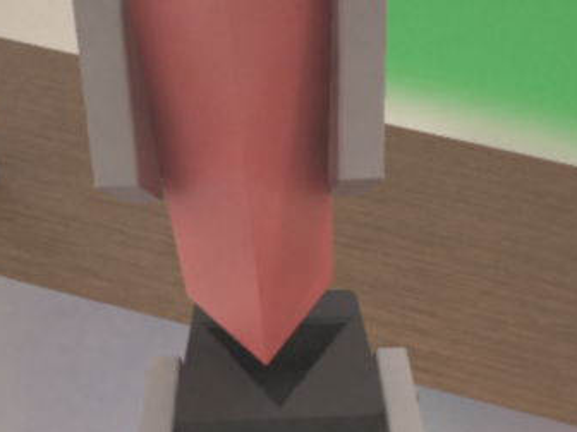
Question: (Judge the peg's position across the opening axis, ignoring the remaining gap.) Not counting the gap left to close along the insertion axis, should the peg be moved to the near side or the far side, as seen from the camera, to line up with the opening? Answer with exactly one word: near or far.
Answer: near
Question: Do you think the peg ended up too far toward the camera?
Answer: No
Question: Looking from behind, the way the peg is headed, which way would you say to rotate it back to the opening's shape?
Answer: Clockwise.
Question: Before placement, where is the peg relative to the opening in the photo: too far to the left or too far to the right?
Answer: It's too far to the left.
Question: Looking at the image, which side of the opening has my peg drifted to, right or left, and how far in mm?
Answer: Left, 2.9 mm
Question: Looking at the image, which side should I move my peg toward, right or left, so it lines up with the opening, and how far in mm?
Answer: Right, 2.9 mm
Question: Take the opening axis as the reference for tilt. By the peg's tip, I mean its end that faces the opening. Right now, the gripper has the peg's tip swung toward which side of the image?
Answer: Right
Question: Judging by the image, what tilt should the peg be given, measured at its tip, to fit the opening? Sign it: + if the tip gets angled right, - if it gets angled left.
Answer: -3°
